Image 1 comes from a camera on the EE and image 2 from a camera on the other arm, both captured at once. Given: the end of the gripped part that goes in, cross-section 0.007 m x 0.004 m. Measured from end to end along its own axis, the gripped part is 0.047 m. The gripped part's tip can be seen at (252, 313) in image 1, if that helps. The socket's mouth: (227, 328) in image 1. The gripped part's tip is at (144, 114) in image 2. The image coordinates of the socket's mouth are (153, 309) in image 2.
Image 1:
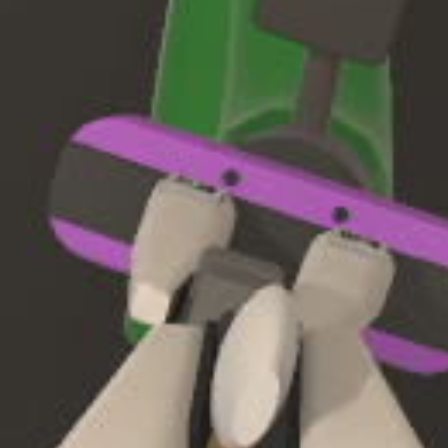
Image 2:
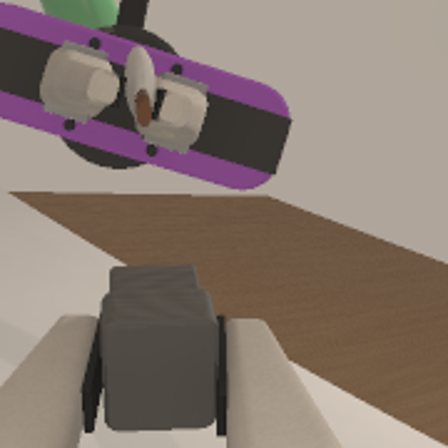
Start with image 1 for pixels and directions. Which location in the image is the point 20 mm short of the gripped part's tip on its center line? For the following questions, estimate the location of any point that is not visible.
(253, 347)
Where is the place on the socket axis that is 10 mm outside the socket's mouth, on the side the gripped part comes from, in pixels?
(225, 342)
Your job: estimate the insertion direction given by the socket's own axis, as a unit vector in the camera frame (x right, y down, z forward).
[0.04, -0.05, 1.00]
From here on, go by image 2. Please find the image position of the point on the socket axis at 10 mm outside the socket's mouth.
(150, 285)
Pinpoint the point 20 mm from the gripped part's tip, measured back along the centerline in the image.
(141, 91)
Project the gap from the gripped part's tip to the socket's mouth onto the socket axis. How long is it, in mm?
62.8 mm
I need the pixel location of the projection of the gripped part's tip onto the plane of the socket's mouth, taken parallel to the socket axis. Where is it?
(157, 207)
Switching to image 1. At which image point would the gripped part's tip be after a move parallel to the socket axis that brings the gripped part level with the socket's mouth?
(254, 233)
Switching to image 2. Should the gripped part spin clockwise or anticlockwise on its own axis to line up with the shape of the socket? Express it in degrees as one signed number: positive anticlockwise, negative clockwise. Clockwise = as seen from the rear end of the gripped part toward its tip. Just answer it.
+2
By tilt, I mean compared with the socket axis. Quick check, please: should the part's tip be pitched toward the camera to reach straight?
Yes
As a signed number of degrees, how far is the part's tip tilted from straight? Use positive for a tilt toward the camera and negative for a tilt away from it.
-3°
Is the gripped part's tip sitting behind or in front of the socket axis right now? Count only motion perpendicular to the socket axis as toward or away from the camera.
In front
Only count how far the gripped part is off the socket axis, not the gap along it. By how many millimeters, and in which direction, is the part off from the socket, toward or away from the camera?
20.5 mm toward the camera
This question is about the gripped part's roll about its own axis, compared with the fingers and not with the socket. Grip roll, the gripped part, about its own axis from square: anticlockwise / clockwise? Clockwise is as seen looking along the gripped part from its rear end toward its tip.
Clockwise
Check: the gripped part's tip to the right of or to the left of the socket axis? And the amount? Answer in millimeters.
Right, 2.9 mm
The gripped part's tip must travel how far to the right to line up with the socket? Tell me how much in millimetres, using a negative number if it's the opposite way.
-2.9
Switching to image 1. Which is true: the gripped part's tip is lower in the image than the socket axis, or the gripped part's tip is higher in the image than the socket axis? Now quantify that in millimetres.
Higher, 20.0 mm
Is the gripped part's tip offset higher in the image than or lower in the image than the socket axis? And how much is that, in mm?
Higher, 20.0 mm
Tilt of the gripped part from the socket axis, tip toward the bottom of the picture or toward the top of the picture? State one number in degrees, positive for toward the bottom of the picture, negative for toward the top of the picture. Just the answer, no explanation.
+2
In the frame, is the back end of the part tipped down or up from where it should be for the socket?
up
